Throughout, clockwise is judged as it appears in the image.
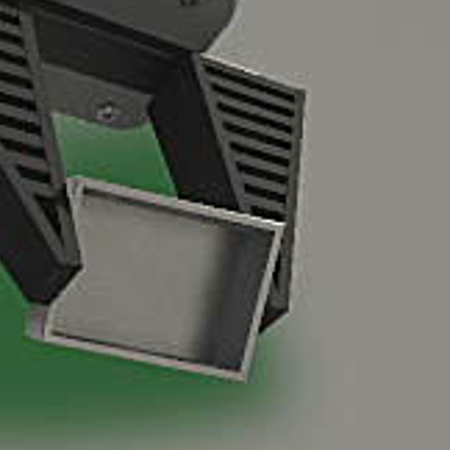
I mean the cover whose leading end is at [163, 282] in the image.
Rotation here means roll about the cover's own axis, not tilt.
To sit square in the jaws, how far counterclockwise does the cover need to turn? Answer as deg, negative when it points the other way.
0.7

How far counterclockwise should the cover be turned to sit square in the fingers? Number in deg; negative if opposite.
0.7
